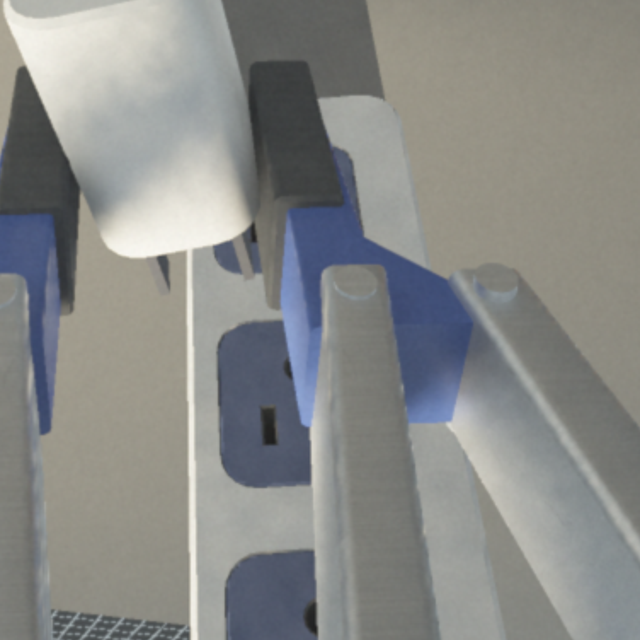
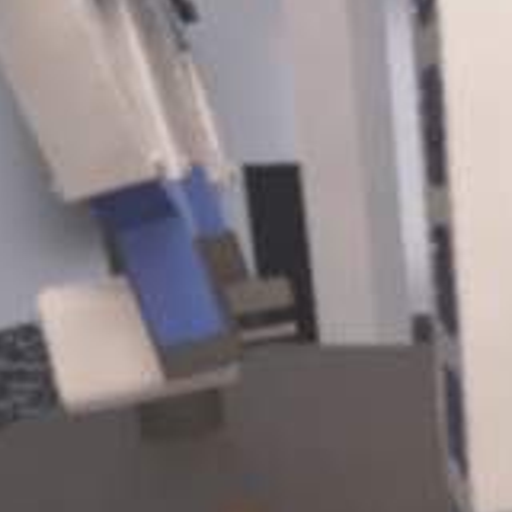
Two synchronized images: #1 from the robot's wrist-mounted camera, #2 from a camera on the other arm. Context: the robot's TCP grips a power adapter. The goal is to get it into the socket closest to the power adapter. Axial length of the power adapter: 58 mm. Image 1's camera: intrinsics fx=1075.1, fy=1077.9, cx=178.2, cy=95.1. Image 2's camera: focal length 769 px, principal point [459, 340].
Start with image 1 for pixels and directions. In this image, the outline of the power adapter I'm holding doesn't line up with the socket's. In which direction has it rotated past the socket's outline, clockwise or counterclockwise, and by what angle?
Counterclockwise, 3°.

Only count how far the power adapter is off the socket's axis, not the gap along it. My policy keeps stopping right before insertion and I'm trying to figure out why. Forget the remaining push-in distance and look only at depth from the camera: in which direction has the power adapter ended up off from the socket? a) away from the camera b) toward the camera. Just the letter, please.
a

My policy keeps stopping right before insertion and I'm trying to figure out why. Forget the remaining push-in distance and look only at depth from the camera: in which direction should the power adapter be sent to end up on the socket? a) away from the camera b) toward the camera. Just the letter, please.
b

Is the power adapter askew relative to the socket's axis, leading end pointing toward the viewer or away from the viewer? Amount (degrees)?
4° toward

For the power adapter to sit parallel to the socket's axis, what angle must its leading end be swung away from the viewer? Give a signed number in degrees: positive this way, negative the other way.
+4

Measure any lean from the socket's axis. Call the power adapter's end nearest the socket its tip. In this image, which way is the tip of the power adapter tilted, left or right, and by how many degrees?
Right, 6 degrees

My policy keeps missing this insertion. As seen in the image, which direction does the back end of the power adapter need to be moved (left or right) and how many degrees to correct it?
Right, 6 degrees

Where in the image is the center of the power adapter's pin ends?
[204, 245]

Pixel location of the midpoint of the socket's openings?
[302, 396]

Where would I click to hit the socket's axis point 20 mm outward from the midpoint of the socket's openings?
[297, 336]

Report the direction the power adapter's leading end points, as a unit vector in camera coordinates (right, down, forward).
[0.23, 0.72, 0.65]

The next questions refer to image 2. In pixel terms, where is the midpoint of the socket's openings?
[443, 279]

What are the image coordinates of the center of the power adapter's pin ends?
[292, 308]

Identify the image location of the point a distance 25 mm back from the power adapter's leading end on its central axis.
[196, 326]

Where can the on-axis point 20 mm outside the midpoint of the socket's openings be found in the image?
[376, 286]

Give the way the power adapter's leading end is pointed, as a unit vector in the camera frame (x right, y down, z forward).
[0.94, -0.20, 0.28]

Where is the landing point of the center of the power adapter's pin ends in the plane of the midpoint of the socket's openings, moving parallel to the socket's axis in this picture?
[453, 292]

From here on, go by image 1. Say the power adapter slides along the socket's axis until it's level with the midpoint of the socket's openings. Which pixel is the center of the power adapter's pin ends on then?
[231, 390]

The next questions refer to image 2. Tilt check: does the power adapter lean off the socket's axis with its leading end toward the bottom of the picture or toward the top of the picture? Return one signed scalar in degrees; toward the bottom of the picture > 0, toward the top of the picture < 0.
-5

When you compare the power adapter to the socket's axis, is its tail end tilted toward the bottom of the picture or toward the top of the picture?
Down

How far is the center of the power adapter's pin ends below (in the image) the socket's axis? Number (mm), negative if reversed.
+3.9

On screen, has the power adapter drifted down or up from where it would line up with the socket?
Down
